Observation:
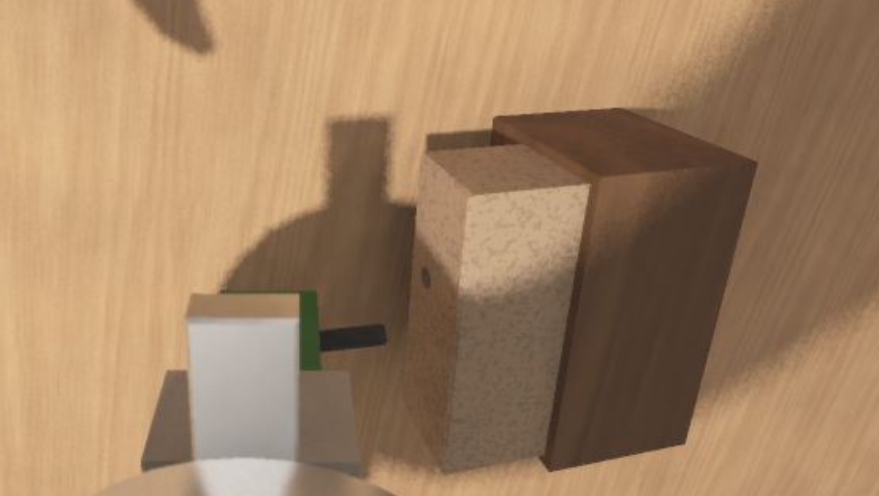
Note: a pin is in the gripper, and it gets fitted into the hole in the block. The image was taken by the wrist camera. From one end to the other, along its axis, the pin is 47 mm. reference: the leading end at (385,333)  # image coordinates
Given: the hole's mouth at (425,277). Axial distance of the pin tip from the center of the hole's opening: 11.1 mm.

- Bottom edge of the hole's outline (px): (428,289)
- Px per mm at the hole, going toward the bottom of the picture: 4.3

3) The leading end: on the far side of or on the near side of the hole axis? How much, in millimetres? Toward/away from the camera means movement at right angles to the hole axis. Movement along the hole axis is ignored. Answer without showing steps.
Far side, 3.8 mm

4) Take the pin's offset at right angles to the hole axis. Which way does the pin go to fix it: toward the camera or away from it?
Toward the camera, 3.8 mm.
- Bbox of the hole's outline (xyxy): [420, 266, 430, 289]

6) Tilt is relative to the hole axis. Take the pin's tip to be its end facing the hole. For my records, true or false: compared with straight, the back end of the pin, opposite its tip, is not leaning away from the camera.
False

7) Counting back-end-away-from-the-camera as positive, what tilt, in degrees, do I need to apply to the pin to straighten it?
-17.0 degrees
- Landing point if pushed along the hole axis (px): (428,327)
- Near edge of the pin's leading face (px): (386,334)
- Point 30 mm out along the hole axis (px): (306,292)
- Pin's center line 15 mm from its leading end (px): (323,341)
